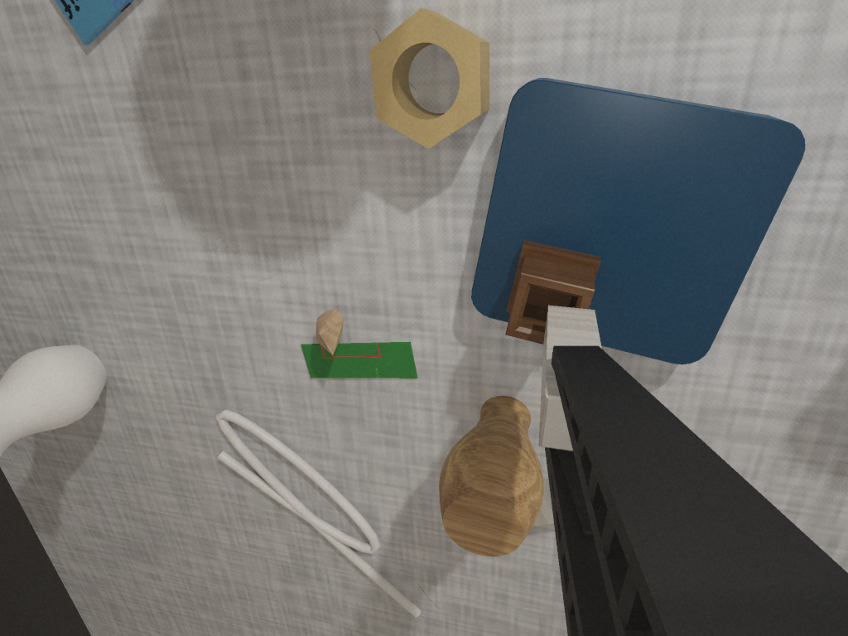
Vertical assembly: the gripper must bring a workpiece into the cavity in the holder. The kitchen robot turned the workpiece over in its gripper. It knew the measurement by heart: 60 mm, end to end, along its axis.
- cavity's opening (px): (548, 313)
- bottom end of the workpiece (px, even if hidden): (568, 327)
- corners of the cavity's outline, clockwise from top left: (530, 287), (578, 298), (565, 339), (519, 328)
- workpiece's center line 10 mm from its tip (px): (569, 339)
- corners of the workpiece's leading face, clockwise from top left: (550, 306), (591, 310), (585, 346), (546, 342)
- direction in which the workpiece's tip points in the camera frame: [0.23, -0.39, 0.89]
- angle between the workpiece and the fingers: 13.7°
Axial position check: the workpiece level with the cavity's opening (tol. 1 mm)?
yes
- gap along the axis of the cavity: 0.8 mm
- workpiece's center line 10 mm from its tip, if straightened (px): (567, 340)
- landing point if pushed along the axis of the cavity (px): (568, 325)
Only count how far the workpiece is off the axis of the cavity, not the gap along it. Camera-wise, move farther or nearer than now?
Nearer
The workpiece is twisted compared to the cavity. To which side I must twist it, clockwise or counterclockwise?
Clockwise
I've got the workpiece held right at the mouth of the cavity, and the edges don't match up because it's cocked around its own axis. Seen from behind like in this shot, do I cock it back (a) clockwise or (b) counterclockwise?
a
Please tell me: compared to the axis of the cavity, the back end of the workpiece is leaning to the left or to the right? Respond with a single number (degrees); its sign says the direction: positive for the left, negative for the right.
-2.2
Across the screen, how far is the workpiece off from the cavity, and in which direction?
7.2 mm to the right
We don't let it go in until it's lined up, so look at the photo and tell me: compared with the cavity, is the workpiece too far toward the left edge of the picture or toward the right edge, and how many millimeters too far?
Toward the right edge, 7.2 mm
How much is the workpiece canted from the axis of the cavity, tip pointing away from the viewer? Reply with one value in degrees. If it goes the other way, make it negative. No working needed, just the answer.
+3.7
